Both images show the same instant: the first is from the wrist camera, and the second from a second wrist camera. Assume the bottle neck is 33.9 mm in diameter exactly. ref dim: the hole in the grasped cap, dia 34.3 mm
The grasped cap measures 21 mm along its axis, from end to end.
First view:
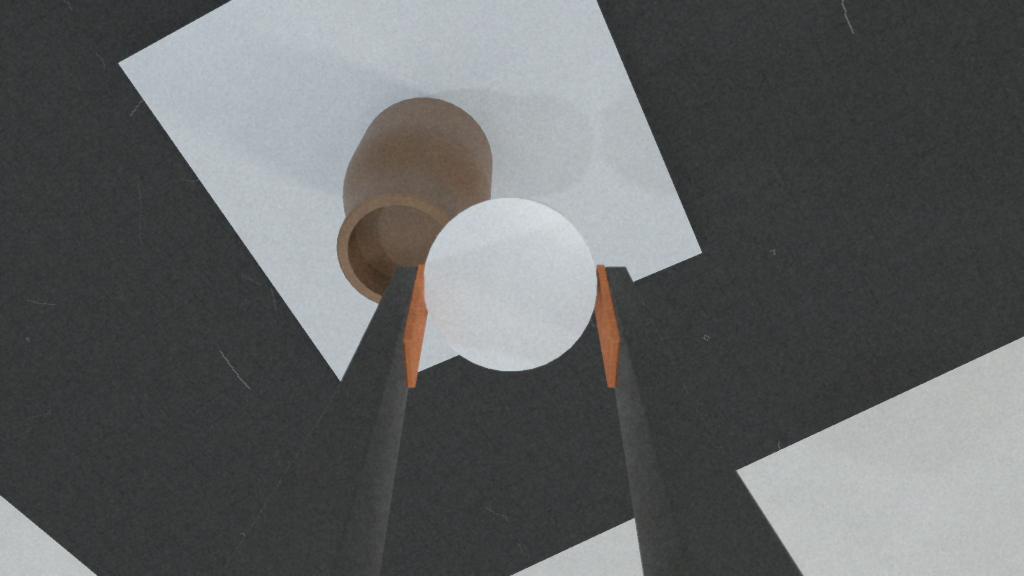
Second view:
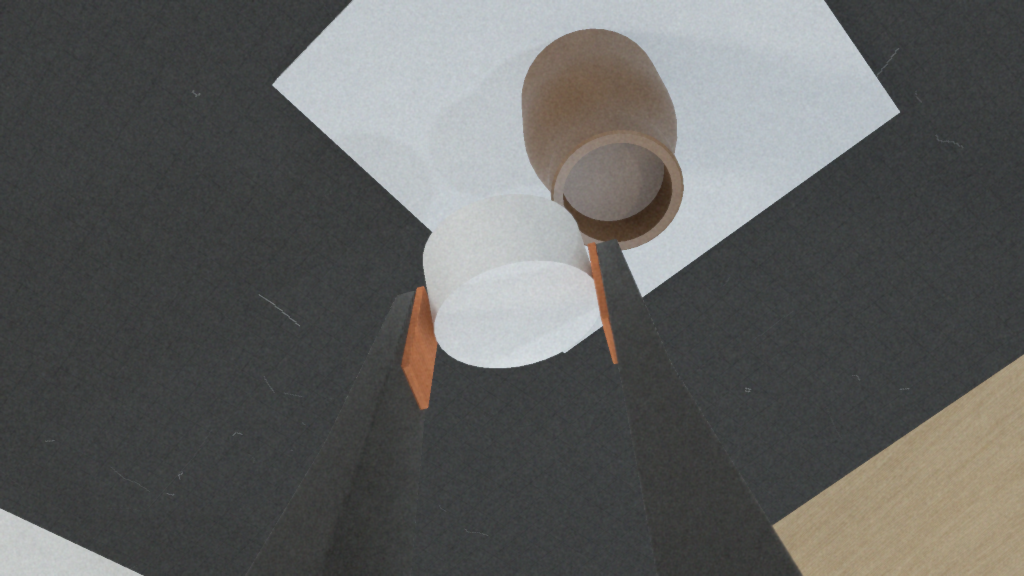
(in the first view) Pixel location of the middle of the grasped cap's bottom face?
[516, 275]
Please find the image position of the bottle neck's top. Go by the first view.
[400, 254]
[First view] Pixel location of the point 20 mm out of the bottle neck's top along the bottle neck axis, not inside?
[390, 289]
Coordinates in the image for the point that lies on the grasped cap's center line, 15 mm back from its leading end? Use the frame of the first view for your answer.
[511, 282]
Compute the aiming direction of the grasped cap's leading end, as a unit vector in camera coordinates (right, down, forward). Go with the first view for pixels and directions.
[0.09, -0.11, 0.99]
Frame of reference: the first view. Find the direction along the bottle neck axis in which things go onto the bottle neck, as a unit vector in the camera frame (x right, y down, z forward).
[0.00, -0.46, 0.89]
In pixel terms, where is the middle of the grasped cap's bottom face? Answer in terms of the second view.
[502, 251]
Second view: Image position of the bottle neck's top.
[617, 194]
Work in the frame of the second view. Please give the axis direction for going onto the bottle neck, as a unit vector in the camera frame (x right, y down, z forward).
[-0.01, -0.52, 0.85]
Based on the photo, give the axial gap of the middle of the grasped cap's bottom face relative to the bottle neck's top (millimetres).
13.6
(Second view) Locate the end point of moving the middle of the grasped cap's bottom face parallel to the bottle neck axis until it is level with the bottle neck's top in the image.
[502, 226]
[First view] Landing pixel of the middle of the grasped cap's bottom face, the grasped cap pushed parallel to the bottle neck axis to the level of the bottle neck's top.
[516, 252]
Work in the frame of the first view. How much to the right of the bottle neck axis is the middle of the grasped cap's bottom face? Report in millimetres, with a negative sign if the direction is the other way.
+30.3
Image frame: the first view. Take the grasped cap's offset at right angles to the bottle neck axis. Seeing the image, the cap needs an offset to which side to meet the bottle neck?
The left
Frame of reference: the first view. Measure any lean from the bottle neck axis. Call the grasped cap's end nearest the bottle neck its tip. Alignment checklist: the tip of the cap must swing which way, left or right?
left
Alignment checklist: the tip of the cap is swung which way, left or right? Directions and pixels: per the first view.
right
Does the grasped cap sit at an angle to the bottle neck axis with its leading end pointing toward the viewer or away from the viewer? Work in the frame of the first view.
away
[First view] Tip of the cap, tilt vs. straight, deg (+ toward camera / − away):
-20°
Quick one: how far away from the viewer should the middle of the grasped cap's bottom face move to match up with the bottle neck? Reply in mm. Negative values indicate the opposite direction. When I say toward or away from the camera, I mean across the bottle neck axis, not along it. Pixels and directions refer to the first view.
+5.0
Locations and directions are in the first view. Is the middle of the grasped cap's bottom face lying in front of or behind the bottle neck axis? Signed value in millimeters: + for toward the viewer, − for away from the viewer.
+5.0
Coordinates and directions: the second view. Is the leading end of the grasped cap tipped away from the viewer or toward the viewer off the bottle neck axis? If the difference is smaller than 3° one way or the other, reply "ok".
toward
